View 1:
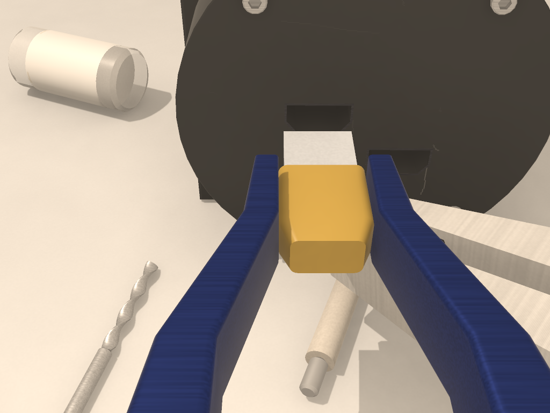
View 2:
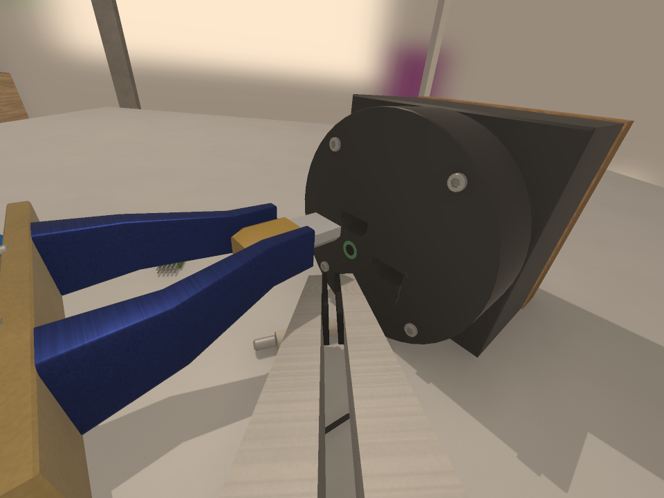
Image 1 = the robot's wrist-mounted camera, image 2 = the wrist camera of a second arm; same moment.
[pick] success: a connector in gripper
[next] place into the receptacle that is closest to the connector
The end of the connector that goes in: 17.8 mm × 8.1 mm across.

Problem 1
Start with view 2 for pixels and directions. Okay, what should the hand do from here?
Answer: Shift the connector 2 mm down in the image. Then slide it straight in.
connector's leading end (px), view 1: (316, 143)
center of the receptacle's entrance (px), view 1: (318, 118)
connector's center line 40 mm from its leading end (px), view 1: (326, 246)
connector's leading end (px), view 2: (327, 226)
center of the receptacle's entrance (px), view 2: (353, 224)
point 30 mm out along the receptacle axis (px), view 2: (305, 239)
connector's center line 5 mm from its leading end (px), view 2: (319, 229)
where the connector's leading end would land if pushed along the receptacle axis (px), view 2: (352, 219)
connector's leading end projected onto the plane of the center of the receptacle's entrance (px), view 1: (314, 112)
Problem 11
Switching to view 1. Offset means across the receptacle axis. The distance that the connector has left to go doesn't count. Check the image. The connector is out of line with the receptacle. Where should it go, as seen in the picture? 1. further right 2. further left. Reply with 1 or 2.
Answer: 1
